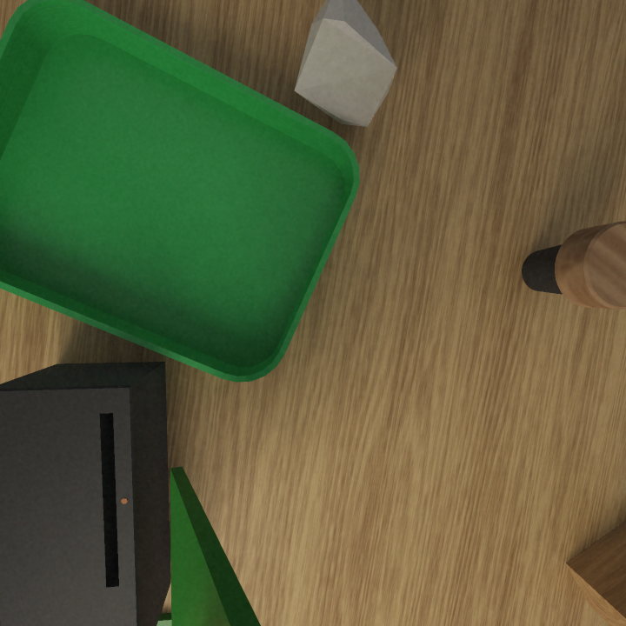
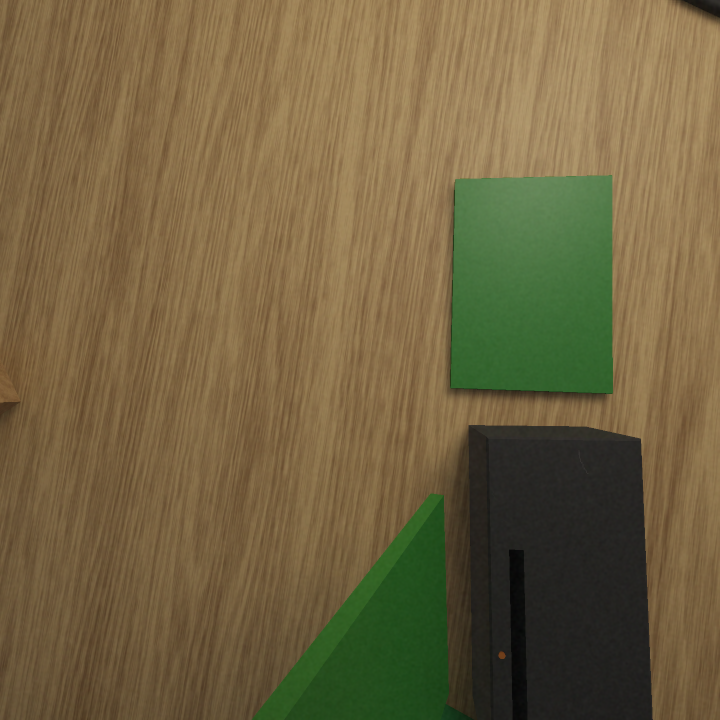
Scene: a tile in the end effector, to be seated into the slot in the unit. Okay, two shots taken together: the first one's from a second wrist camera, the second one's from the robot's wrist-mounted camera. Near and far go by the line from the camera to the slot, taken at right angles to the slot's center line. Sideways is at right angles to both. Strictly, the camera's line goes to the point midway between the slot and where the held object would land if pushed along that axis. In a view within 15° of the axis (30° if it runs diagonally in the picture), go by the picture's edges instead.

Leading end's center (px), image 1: (177, 560)
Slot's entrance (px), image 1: (109, 501)
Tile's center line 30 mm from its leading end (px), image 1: (190, 615)
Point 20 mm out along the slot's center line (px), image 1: (80, 540)
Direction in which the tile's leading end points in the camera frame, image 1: [-0.45, 0.10, 0.89]
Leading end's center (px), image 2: (440, 594)
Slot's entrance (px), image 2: (518, 656)
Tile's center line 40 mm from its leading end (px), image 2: (387, 705)
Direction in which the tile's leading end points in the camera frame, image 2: [0.45, -0.10, 0.89]
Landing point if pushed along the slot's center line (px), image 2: (438, 585)
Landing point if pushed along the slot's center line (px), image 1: (181, 548)
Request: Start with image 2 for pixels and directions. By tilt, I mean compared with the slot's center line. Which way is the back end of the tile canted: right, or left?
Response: It's canted left.
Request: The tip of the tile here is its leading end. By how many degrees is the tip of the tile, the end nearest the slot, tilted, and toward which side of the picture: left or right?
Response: 21.8° to the right
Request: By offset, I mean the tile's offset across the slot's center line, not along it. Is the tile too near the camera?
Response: Yes
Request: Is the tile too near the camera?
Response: Yes
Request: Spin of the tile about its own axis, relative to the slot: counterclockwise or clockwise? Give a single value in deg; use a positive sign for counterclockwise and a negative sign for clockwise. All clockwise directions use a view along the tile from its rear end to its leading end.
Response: -0.1
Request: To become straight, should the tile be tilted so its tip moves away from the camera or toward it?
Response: It should be tilted so its tip moves away from the camera.
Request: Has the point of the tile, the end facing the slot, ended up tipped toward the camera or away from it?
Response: Toward the camera
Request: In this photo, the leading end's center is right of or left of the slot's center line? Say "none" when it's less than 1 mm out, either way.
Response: Left
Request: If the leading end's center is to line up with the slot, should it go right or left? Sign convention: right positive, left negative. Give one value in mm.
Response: +17.4
